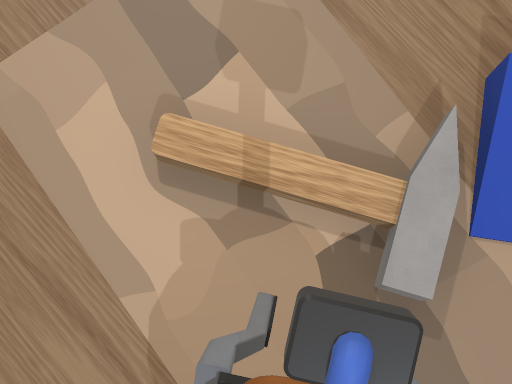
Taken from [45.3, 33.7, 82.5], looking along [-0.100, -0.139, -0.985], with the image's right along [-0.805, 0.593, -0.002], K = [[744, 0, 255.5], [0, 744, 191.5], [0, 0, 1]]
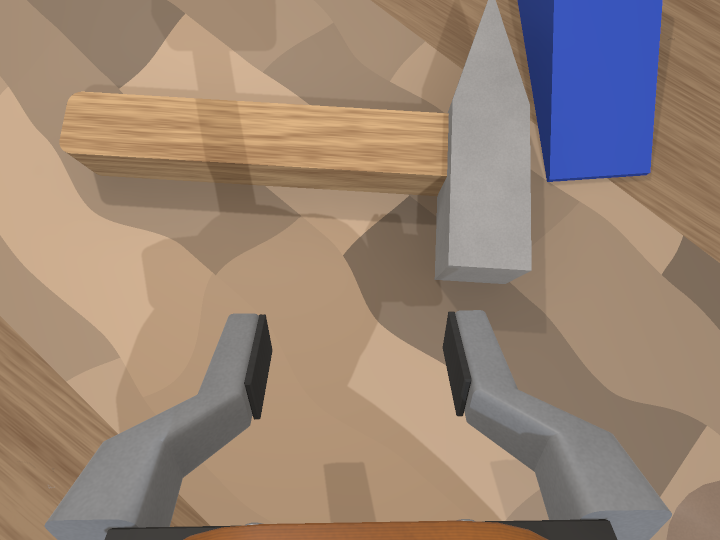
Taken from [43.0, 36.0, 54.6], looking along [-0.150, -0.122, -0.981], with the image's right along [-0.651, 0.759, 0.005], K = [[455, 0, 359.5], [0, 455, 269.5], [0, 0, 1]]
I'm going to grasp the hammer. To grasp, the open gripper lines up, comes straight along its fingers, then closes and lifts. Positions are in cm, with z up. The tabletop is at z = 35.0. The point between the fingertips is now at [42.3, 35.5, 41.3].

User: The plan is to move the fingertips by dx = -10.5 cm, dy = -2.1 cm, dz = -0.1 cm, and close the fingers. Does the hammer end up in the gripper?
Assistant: No.
